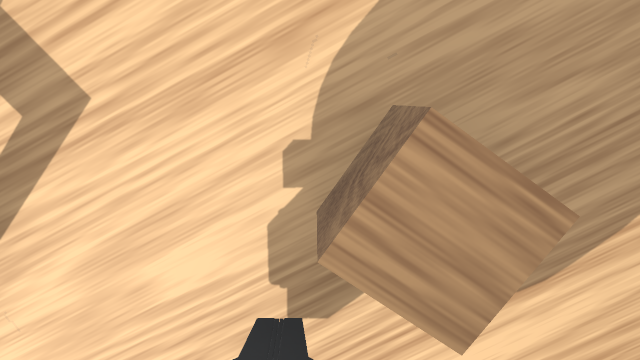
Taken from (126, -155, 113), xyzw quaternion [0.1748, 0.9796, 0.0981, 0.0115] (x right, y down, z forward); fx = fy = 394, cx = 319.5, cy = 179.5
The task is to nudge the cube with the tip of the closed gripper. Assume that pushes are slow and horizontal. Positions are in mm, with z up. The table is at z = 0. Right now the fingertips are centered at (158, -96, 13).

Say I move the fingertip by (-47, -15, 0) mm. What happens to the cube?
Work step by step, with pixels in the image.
The push goes from (279, 342) to (425, 240).
In the image, it goes mostly right.
The center of mass is at (422, 213). Projected to the push's height, it's at (417, 207).
The push's line passes below the center of mass.
Pushing right, below the center of mass, turns it counterclockwise.
Answer: It slides, and turns counterclockwise by about 35° (seen from above).
